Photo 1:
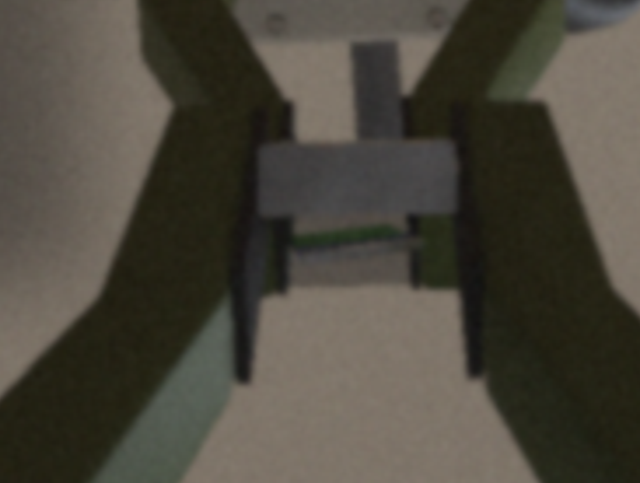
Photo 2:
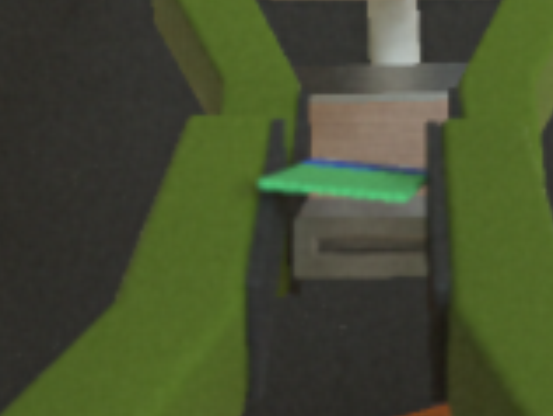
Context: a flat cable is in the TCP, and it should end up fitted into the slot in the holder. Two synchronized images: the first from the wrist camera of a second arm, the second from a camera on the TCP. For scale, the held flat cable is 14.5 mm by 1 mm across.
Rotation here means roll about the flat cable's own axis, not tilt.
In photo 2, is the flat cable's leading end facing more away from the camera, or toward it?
Away
